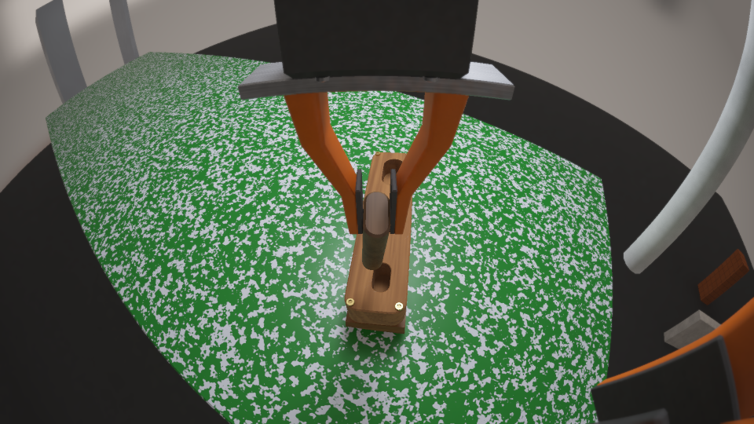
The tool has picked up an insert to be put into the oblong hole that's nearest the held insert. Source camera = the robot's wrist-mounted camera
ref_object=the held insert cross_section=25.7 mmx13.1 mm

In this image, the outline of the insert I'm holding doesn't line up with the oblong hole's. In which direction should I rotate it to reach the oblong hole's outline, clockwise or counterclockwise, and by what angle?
Clockwise, 7°.
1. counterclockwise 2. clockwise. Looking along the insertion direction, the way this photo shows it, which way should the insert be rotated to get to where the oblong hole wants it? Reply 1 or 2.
2
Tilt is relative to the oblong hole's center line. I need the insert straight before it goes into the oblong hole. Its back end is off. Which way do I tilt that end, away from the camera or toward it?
Away from the camera.
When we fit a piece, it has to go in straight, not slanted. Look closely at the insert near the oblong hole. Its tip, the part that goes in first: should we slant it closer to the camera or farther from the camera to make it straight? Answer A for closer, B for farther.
A
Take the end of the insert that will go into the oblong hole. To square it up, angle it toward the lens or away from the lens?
Toward the lens
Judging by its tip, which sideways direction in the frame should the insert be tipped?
Right
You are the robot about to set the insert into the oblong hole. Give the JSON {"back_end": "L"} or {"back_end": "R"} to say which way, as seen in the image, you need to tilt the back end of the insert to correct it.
{"back_end": "L"}
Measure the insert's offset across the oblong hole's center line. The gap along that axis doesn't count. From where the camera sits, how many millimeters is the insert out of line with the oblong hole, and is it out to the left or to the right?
6 mm, to the left
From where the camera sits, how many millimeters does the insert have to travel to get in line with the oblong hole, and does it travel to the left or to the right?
6 mm, to the right
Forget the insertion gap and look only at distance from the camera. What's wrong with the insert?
Too close to the camera.
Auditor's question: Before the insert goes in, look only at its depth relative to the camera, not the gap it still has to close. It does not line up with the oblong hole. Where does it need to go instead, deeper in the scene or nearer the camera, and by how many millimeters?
Deeper in the scene, 2 mm
